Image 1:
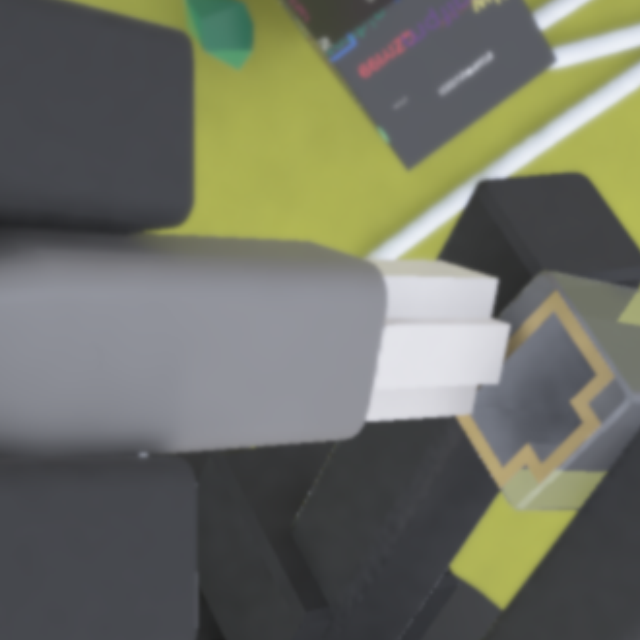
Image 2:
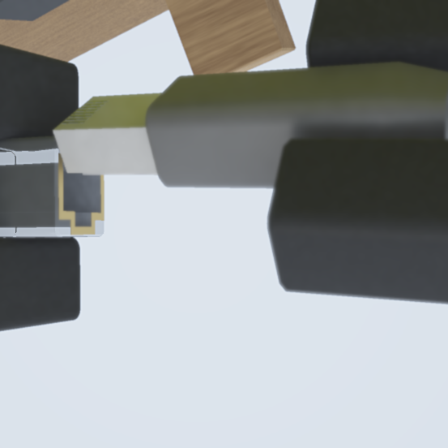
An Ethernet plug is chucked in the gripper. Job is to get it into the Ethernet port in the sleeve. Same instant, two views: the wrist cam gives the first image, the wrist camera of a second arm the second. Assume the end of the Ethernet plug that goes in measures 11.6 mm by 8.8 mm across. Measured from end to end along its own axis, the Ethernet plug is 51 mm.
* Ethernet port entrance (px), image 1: (528, 390)
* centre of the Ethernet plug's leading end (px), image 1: (458, 337)
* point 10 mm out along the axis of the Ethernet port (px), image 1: (450, 382)
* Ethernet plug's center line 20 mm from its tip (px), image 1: (280, 339)
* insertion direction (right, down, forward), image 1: [0.64, 0.04, 0.77]
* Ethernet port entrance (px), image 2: (82, 189)
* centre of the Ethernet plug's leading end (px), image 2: (79, 133)
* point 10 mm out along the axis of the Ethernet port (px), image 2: (144, 187)
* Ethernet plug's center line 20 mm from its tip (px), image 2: (204, 130)
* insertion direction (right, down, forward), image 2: [-0.95, 0.01, 0.31]
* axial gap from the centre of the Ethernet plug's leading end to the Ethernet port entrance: 1 mm
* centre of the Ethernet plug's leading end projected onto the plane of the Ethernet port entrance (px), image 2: (74, 133)
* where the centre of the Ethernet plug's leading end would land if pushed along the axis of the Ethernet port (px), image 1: (463, 337)

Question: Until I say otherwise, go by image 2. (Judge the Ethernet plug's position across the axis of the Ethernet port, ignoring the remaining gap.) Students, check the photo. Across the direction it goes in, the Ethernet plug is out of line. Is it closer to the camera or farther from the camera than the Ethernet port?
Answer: Closer

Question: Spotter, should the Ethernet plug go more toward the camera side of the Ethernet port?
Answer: No

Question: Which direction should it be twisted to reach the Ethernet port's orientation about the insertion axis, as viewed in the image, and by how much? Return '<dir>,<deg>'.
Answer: clockwise,34

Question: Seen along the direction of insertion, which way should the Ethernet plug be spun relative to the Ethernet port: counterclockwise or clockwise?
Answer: It should be spun clockwise.

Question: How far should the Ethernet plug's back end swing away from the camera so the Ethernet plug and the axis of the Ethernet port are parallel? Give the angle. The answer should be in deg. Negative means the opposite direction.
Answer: 6

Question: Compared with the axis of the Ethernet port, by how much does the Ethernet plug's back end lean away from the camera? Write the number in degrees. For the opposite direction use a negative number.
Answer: -6

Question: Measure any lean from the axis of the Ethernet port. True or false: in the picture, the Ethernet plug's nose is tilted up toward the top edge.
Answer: True

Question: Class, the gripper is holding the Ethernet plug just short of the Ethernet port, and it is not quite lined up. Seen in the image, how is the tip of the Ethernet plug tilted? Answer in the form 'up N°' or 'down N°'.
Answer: up 2°

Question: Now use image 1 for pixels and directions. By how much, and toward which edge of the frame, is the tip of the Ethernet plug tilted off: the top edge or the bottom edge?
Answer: 6° toward the top edge

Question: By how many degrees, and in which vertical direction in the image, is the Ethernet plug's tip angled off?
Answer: 6° up
